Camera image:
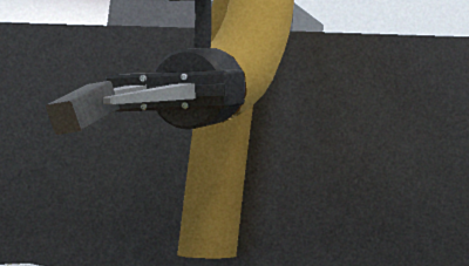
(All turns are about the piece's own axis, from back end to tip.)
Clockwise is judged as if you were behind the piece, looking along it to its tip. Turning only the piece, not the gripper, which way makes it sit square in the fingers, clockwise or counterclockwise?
counterclockwise
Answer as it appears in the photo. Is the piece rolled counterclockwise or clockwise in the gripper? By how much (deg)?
8 degrees counterclockwise
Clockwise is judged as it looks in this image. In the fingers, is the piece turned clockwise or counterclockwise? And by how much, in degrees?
8 degrees counterclockwise
